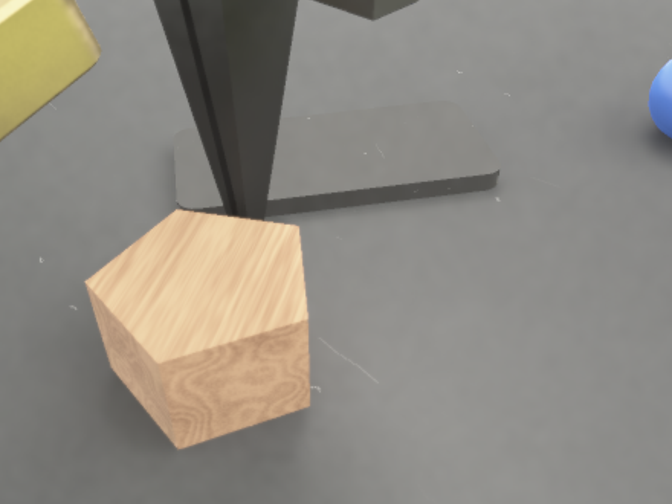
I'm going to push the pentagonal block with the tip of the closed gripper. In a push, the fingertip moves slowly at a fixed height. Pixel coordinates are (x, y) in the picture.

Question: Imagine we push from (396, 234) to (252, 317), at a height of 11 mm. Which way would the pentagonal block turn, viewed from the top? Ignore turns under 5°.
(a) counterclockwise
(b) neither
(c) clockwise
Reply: b
